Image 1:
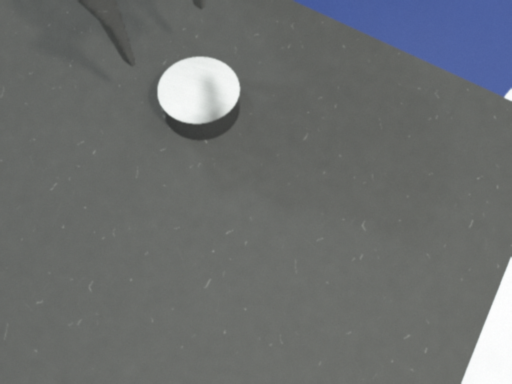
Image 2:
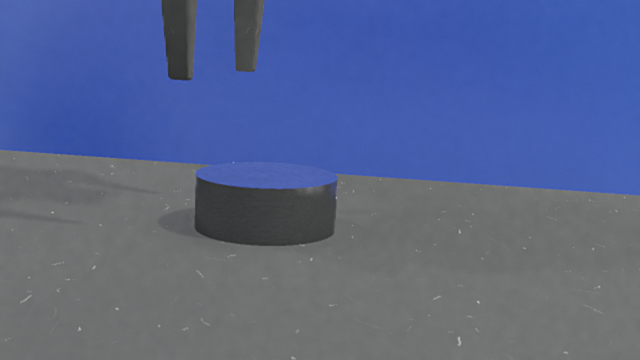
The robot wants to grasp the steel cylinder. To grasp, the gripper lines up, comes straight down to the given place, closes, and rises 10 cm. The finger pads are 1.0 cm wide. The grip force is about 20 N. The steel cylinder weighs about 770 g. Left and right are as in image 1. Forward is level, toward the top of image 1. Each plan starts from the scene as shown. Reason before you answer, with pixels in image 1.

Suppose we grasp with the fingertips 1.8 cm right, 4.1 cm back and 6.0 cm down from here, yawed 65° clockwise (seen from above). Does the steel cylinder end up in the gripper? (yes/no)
Open fingertips: (155, 112) and (234, 131)
Their height above the table: 1.3 cm
Way in: clear.
The fingers overlap it by 1.3 cm from their tips.
They meet a corner or a slope.
That's too steep for friction to hold.
Answer: no

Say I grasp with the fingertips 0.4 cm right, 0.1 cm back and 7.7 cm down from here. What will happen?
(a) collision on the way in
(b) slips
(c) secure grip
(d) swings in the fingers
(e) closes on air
Open fingertips: (156, 119) and (209, 71)
Their height above the table: -0.4 cm
Way in: a finger hits the table at (156, 121).
Answer: a

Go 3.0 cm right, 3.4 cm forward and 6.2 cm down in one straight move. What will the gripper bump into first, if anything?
Path of the gripper's tip: (165, 33) to (211, 53)
Height above the table: 7.3 cm to 1.1 cm
After 5.8 cm, a finger hits the steel cylinder at (173, 78).
Answer: The steel cylinder
